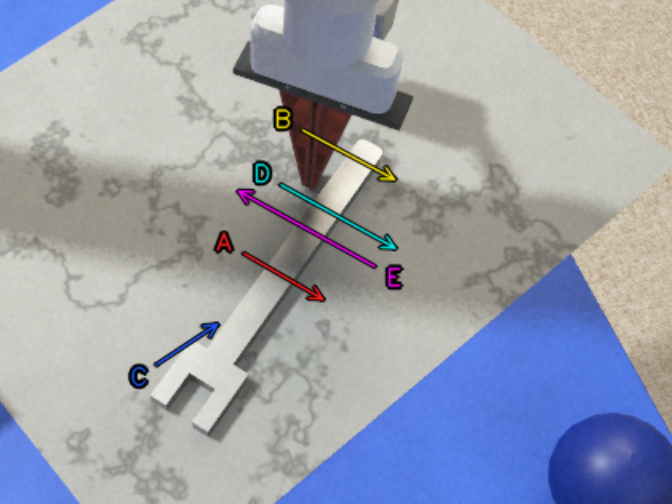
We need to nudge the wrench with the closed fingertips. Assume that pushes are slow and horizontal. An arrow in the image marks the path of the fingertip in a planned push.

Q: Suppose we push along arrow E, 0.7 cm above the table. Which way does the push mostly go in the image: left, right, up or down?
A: left

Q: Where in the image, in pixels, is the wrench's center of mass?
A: [272, 286]

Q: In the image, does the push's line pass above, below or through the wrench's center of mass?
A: Above it

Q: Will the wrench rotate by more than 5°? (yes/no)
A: yes
